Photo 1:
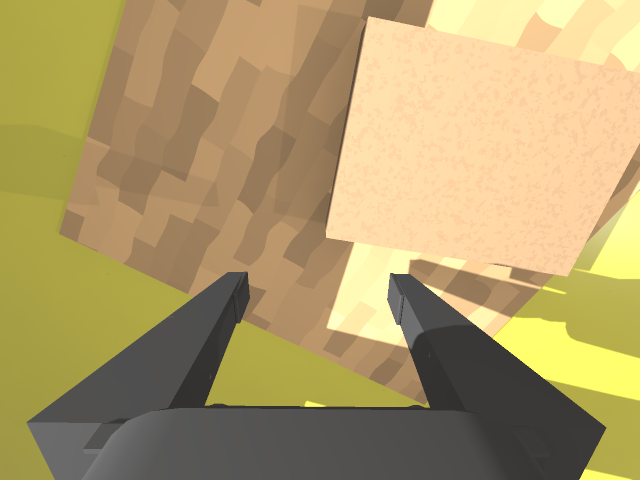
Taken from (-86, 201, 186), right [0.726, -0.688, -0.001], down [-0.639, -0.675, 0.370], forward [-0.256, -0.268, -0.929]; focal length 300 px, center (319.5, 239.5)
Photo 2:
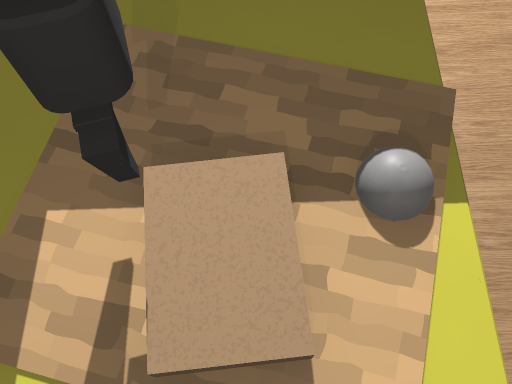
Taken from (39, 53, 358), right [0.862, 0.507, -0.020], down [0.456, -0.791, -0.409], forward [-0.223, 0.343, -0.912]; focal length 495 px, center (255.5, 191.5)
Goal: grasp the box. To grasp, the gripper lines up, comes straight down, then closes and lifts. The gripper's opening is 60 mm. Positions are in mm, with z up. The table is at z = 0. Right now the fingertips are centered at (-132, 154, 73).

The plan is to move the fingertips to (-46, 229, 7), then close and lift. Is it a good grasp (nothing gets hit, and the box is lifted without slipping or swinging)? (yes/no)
no
